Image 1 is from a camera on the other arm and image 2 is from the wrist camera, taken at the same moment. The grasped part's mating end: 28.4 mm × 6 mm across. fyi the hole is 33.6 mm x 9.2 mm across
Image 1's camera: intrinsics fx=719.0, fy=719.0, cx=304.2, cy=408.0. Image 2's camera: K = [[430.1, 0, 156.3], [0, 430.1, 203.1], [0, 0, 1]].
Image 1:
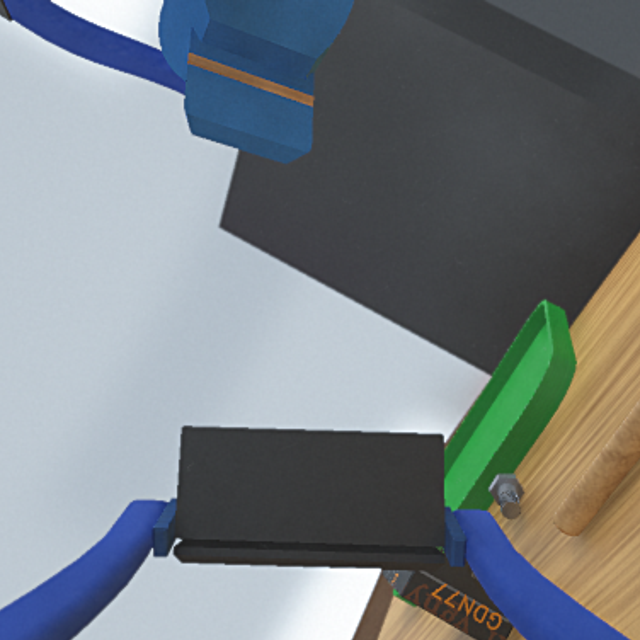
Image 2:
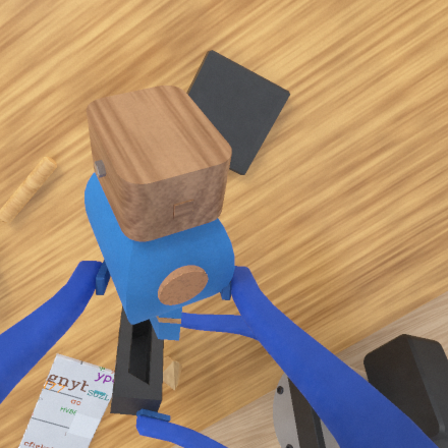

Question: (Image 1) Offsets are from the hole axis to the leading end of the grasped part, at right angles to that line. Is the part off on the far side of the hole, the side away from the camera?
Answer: Yes
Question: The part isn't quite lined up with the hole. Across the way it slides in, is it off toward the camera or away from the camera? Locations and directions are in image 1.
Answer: away
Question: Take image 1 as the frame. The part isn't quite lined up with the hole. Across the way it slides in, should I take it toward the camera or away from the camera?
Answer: toward
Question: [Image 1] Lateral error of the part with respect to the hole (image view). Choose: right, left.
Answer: Left
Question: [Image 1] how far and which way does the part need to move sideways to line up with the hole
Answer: 16 mm right
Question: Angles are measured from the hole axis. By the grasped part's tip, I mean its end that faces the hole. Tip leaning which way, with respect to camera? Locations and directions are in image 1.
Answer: Toward the camera.
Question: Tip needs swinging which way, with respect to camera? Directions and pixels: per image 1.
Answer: Away from the camera.
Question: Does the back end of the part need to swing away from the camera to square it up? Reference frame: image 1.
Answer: No
